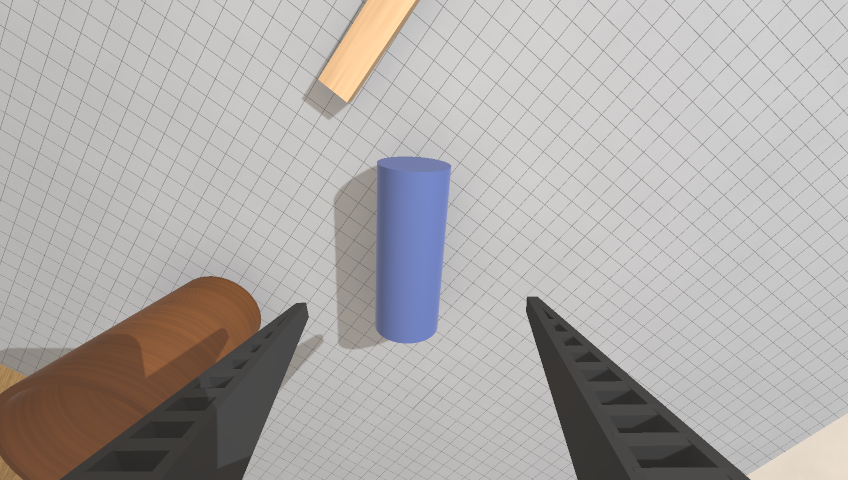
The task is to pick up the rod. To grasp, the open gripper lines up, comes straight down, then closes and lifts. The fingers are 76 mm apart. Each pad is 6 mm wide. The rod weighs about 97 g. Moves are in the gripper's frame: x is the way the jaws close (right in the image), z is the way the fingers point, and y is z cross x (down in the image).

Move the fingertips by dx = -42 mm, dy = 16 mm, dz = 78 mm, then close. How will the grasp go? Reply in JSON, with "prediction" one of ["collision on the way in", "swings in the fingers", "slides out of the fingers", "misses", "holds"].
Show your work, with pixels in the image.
Open fingertips: (281, 259) and (417, 255)
Their height above the table: 22 mm
Way in: a finger hits the rod at (415, 262).
Answer: {"prediction": "collision on the way in"}

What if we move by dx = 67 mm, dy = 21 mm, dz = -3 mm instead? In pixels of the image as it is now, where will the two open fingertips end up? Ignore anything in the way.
(499, 359) and (719, 355)

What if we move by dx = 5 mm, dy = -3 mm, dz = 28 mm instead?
(339, 267) and (525, 261)
